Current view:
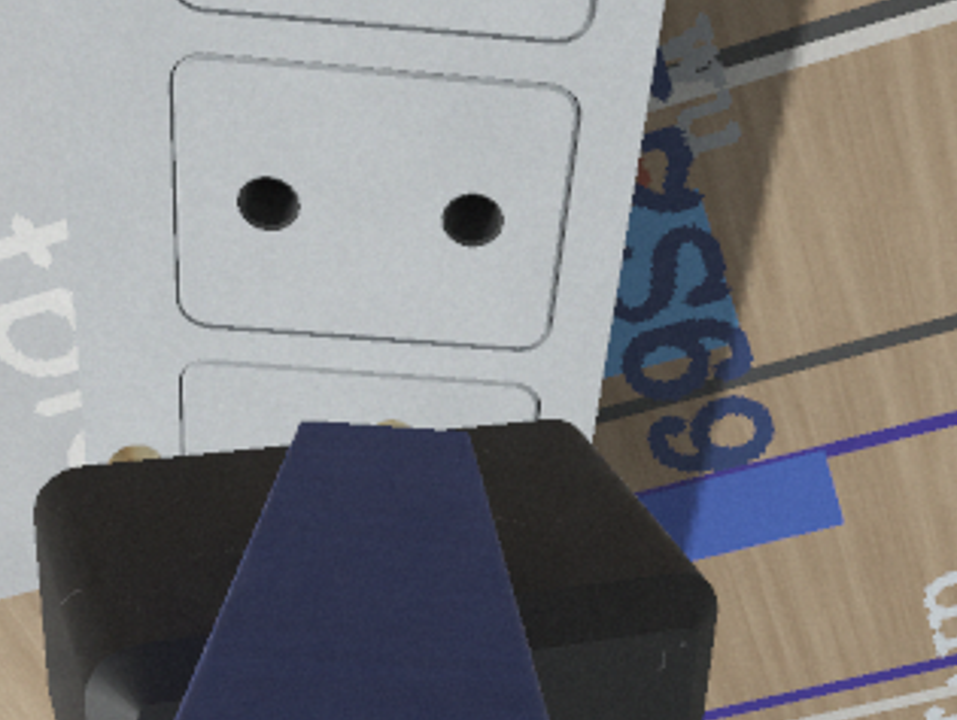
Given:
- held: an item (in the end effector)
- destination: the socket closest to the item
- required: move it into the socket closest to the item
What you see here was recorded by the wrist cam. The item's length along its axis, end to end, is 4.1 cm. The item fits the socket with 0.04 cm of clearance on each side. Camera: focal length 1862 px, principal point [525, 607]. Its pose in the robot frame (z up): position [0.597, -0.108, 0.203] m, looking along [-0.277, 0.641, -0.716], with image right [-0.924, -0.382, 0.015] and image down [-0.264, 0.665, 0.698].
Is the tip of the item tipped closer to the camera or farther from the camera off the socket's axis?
Farther
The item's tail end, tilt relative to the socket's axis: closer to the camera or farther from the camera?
Closer
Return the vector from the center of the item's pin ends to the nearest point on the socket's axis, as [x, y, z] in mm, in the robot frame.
[-7.8, 4.1, 0.0]
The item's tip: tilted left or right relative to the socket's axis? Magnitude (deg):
Left, 17°
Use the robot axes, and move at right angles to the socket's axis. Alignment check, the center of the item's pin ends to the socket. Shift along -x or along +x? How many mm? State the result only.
-x, 7.8 mm
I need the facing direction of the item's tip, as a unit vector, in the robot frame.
[0.23, 0.30, -0.93]
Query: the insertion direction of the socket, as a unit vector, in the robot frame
[0.00, 0.00, -1.00]
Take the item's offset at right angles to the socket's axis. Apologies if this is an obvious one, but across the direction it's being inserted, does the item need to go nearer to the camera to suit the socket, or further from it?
further
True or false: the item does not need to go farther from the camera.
False
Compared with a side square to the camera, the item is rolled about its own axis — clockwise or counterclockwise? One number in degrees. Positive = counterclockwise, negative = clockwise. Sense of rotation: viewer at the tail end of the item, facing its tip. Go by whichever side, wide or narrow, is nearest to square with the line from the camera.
-24
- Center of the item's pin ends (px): [263, 455]
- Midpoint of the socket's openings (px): [371, 212]
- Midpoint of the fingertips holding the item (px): [372, 621]
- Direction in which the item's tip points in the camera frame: [-0.34, -0.50, 0.79]
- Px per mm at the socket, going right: 10.8
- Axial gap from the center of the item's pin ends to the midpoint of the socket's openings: 43.5 mm
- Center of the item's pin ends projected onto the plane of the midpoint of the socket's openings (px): [304, 148]
